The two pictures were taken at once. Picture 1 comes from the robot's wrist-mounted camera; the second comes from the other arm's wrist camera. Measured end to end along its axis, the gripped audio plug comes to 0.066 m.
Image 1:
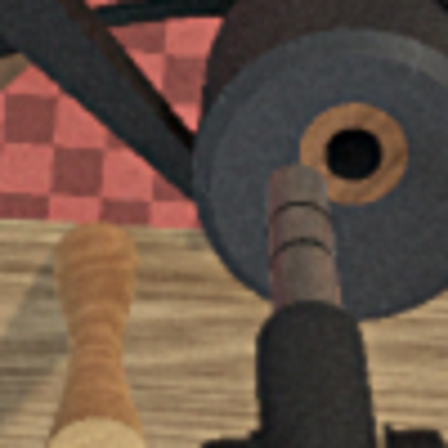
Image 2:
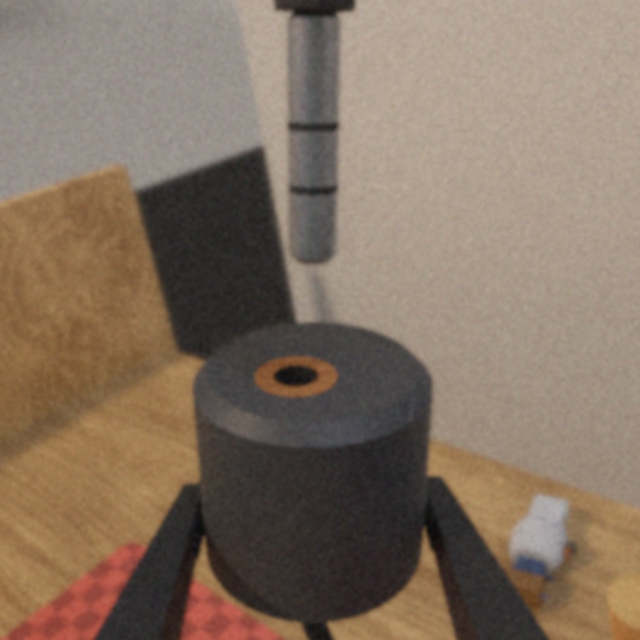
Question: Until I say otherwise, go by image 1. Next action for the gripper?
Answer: Swing the gripped audio plug's back end 3.8 degrees toward the viewer, pivoting on its leading end. Move the gripped audio plug 7 mm to the right and 6 mm away from the viewer. Then push it straight in.
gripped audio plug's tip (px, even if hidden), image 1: (296, 187)
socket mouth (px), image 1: (353, 154)
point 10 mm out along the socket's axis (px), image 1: (357, 188)
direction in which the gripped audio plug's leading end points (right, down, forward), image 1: [-0.05, -0.35, 0.93]
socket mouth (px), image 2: (296, 375)
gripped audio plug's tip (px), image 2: (312, 260)
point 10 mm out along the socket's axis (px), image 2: (295, 315)
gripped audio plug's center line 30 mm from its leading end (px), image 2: (314, 10)
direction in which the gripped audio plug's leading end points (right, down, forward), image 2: [-0.01, 0.95, 0.32]
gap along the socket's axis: 22 mm
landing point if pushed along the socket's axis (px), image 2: (313, 403)
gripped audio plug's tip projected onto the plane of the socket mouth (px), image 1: (294, 112)
